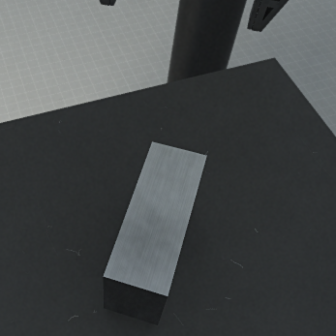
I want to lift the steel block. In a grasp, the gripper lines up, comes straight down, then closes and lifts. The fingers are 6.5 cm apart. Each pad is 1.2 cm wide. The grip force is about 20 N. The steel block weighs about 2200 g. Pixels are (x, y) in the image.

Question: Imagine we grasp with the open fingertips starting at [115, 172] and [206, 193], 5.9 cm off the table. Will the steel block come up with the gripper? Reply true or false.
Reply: false
